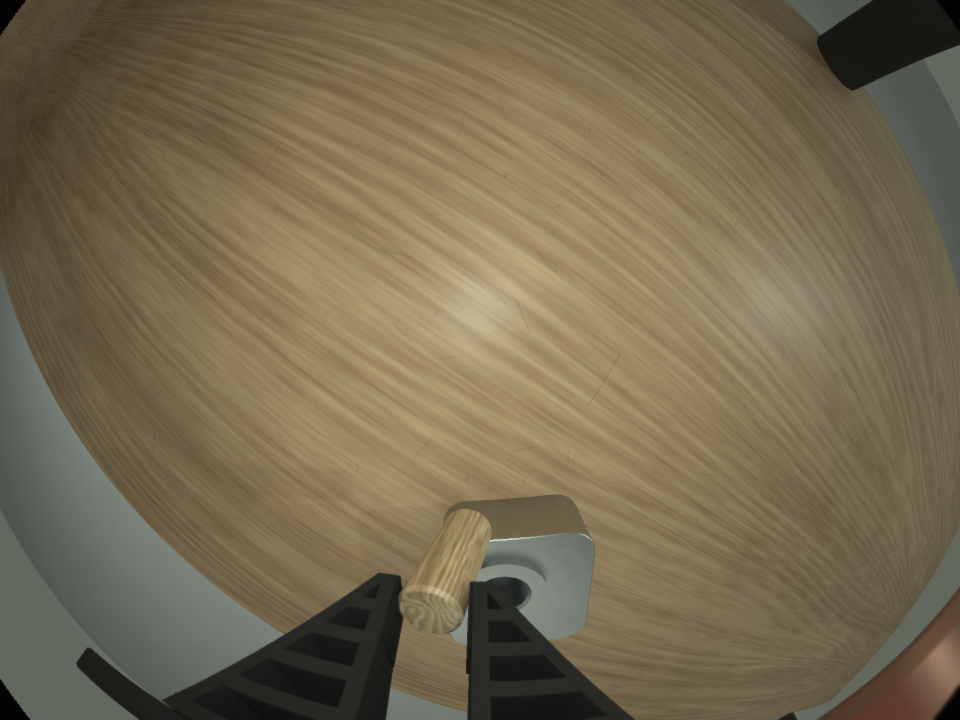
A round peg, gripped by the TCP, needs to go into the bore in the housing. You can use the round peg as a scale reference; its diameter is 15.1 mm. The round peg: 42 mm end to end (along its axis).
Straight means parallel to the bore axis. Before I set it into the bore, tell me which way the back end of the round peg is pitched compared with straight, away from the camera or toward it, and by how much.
Toward the camera by 6.4°

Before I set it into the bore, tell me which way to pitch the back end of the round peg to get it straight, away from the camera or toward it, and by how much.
Away from the camera by 6.4°

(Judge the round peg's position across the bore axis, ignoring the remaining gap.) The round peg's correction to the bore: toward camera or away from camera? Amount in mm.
Away from camera, 38.9 mm.

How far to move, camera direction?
38.9 mm away from the camera.

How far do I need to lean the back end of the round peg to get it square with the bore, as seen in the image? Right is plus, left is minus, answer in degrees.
10.2°

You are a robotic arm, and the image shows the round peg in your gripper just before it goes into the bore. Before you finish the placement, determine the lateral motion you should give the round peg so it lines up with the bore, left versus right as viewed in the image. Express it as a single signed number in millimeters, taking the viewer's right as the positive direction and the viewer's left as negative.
+11.2 mm

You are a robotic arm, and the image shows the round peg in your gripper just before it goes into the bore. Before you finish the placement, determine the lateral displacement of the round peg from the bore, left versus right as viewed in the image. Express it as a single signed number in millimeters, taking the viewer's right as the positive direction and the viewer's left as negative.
-11.2 mm

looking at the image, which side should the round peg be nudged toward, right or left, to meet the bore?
right
